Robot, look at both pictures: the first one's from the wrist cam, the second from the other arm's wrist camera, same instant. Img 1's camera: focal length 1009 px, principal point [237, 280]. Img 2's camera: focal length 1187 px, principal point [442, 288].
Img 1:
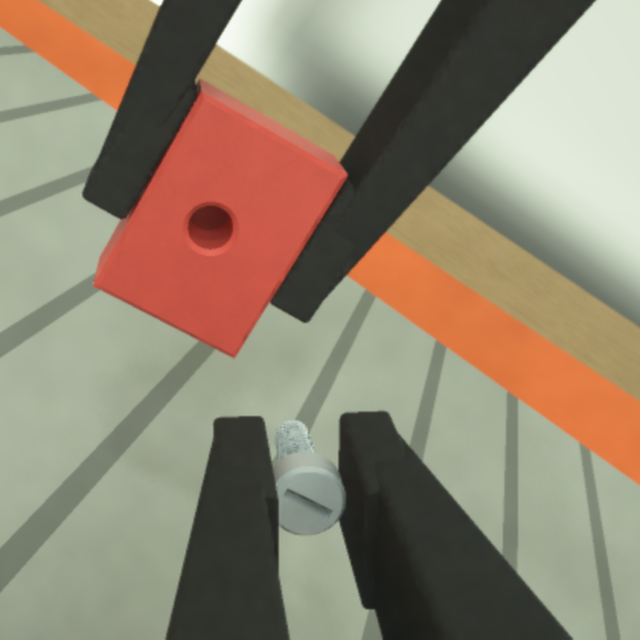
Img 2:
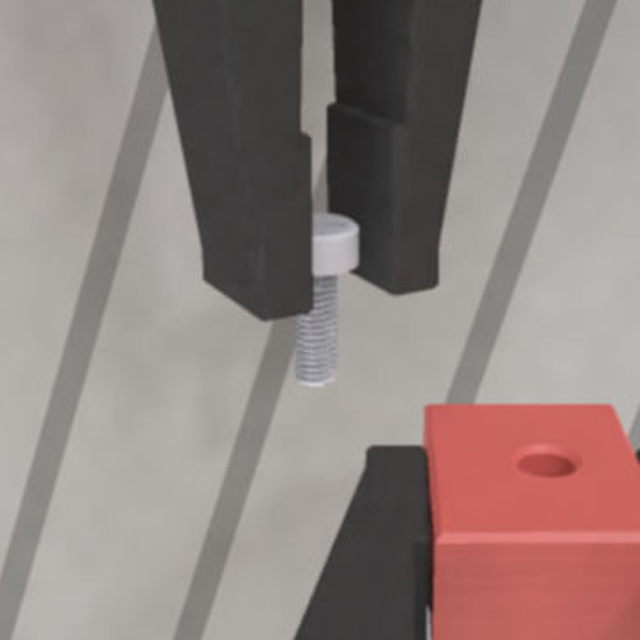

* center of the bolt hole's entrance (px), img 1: [210, 229]
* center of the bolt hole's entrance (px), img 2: [546, 460]
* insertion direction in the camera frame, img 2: [-0.02, 0.95, 0.32]
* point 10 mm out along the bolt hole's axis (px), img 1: [212, 247]
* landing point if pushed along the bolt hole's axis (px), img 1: [291, 434]
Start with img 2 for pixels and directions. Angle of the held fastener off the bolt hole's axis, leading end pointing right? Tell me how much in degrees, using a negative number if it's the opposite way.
-1
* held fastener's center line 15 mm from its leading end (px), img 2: [316, 277]
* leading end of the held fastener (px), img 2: [315, 377]
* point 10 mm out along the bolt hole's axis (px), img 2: [551, 385]
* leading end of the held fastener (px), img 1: [291, 435]
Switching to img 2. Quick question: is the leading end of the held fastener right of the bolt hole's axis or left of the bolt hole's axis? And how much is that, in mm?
30.4 mm left
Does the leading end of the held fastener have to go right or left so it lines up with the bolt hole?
right
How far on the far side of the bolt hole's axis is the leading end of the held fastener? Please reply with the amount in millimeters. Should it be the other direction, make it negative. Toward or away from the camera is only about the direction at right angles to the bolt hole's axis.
23.1
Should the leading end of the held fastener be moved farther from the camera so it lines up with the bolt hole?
no
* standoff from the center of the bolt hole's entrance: 0.4 mm
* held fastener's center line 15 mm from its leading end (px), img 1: [301, 478]
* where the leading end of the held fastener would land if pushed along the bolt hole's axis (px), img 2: [315, 380]
